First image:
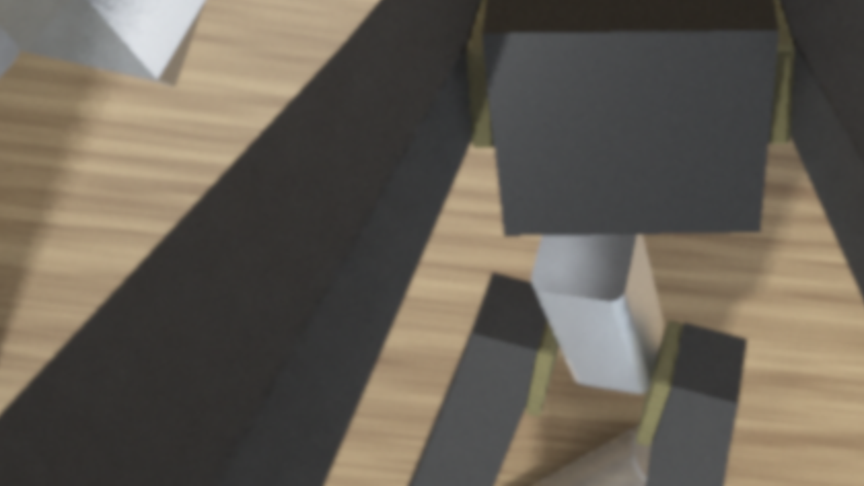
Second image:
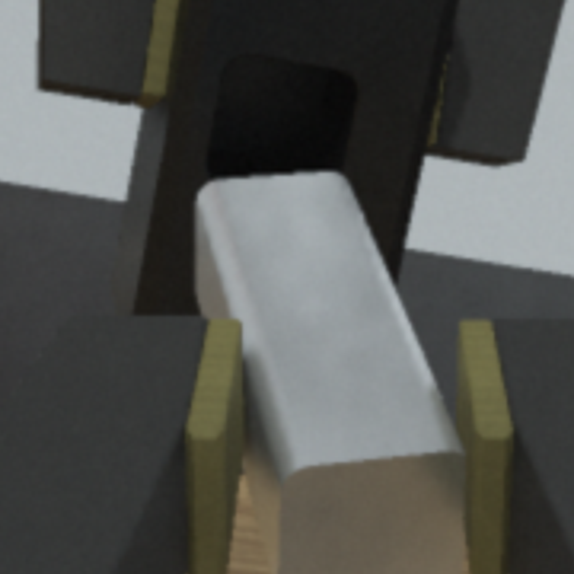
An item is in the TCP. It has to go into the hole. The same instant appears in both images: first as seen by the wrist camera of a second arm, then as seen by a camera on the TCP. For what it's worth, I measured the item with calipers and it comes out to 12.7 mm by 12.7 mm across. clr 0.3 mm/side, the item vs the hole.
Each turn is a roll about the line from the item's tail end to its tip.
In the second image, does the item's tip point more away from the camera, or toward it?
away
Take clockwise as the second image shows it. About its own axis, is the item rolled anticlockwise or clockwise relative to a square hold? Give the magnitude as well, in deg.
2 degrees clockwise
